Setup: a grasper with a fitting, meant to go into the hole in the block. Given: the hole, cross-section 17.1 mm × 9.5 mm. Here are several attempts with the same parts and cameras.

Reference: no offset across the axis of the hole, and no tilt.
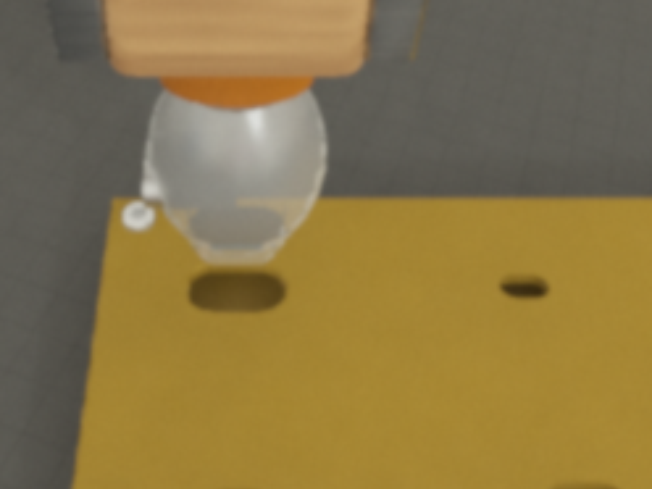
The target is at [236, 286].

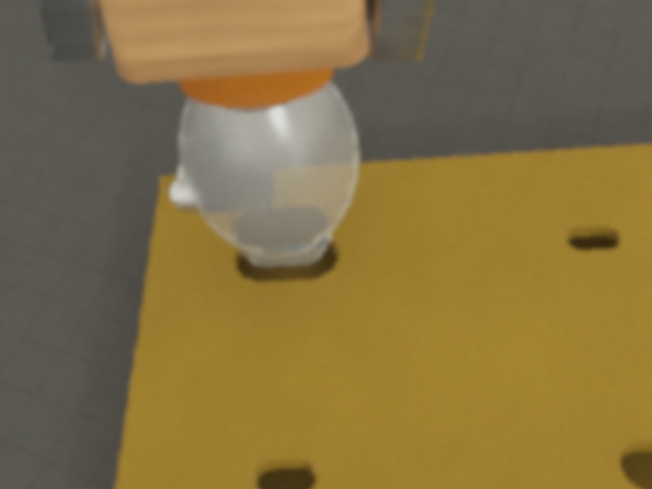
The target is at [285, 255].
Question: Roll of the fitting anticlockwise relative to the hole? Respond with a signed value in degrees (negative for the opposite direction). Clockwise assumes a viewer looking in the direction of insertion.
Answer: 0

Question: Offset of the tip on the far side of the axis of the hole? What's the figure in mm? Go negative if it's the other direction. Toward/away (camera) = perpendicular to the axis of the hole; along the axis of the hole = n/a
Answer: 0.0

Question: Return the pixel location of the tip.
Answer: [284, 249]

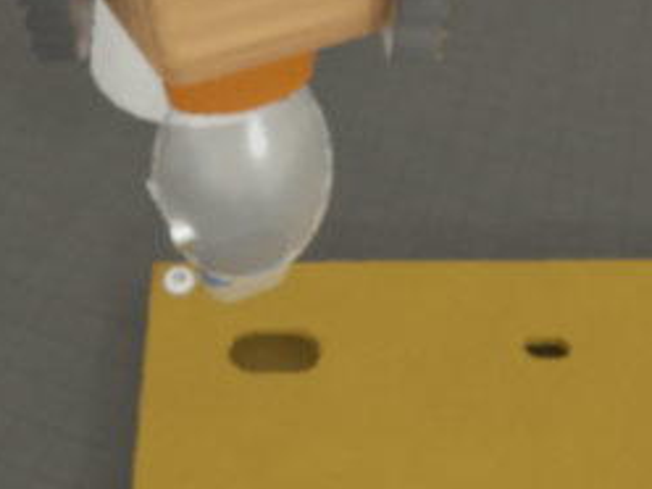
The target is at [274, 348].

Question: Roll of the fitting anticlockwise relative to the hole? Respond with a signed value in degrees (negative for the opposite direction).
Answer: +25

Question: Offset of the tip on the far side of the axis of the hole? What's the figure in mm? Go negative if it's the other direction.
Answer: -7.5

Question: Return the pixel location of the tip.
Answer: [245, 280]

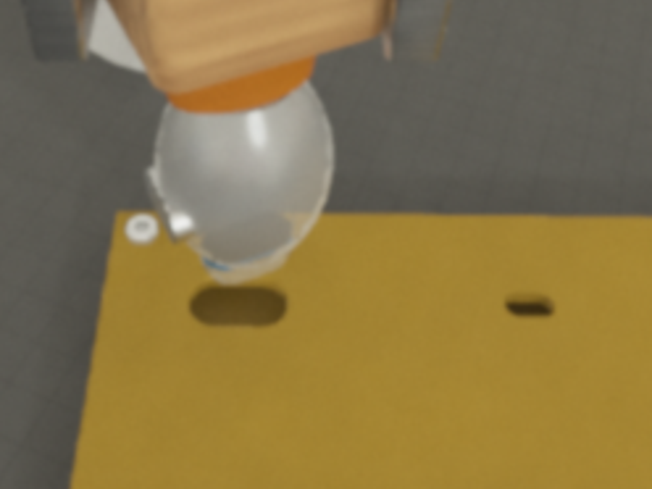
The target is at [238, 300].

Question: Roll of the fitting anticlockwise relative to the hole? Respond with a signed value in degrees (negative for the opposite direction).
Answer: +25

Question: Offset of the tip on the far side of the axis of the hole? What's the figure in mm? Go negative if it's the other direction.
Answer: -1.2

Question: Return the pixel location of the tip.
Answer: [248, 262]

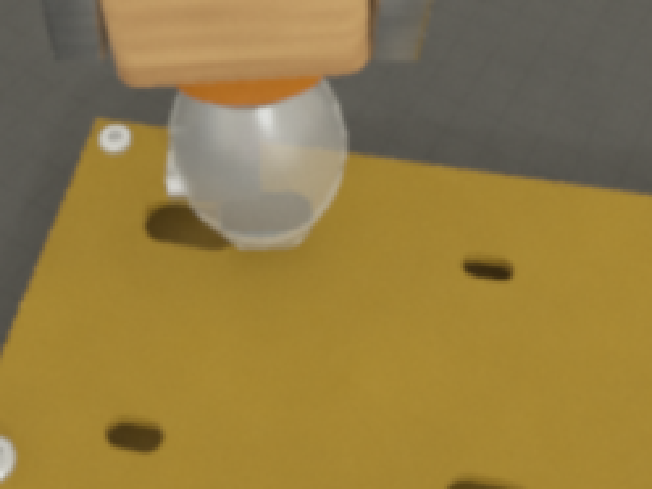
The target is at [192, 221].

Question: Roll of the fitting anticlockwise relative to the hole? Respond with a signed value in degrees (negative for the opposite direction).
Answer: +11

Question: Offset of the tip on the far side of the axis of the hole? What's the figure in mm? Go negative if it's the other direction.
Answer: -3.3

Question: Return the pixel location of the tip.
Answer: [267, 233]

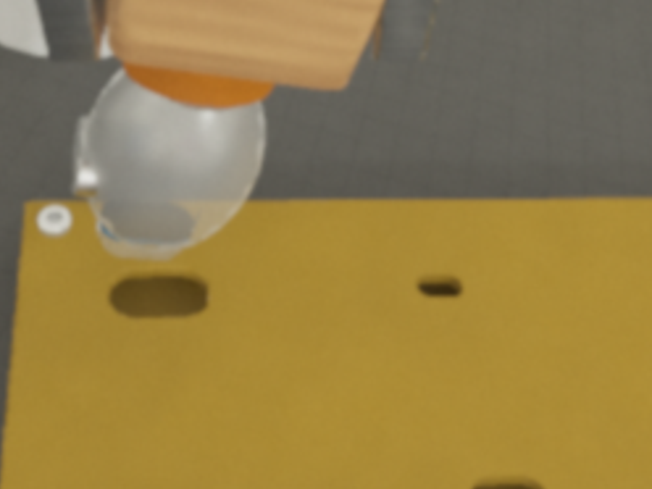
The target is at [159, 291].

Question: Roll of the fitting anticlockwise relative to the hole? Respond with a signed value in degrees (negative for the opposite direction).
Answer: +1

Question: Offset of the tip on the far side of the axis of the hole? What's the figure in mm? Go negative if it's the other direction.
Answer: +2.2

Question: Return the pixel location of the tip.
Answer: [140, 242]

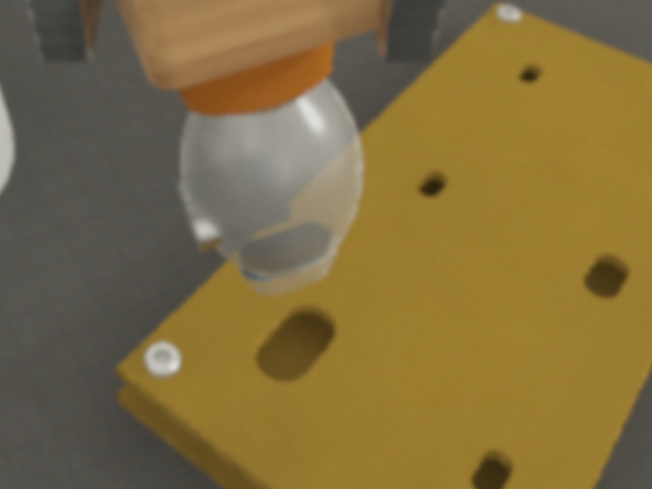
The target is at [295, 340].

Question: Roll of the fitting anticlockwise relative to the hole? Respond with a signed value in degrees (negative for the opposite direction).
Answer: -34

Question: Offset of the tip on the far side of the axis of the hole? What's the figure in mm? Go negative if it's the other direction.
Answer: -1.7

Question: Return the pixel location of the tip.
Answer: [290, 274]

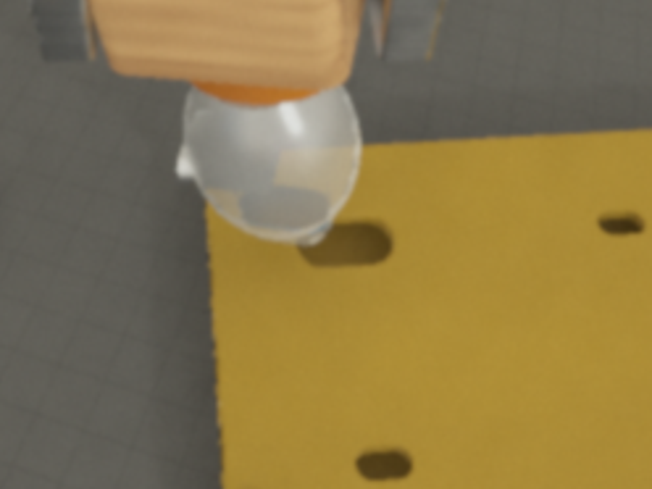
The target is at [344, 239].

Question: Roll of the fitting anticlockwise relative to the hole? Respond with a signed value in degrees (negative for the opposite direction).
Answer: -19

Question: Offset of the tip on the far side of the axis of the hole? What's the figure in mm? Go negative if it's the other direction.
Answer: -2.6

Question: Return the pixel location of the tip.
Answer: [288, 226]
